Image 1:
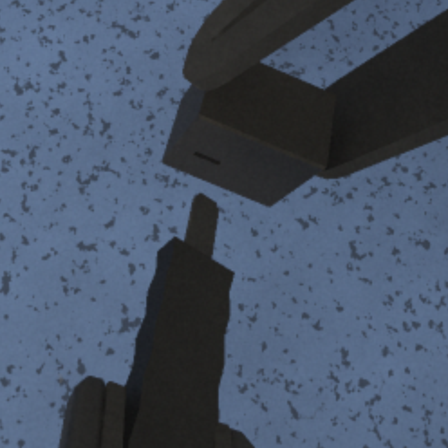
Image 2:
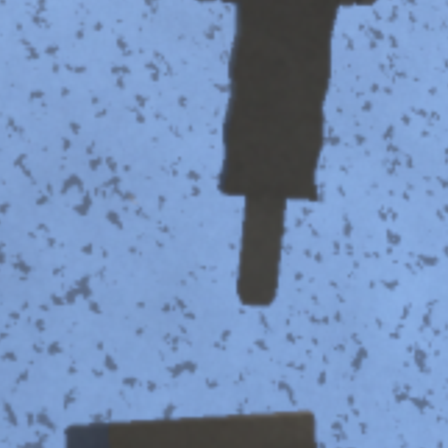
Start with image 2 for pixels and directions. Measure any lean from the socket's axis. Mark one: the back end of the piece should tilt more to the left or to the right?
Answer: left
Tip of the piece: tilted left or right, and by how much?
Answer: Left by 9°
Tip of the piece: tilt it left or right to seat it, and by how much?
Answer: Right by 9°
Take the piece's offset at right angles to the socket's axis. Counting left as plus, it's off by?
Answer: -4 mm
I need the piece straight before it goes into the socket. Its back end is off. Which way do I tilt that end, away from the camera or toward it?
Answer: Away from the camera.
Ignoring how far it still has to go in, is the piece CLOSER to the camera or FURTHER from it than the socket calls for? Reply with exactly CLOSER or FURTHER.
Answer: CLOSER
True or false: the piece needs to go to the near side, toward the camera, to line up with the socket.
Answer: False
